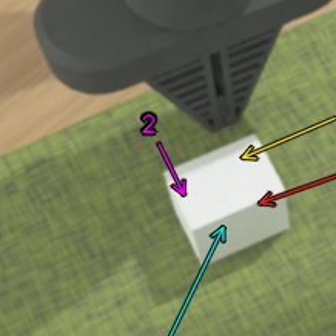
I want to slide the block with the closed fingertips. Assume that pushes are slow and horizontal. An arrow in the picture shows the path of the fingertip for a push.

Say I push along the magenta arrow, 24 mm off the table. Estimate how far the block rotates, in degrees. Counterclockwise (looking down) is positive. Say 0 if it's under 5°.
16
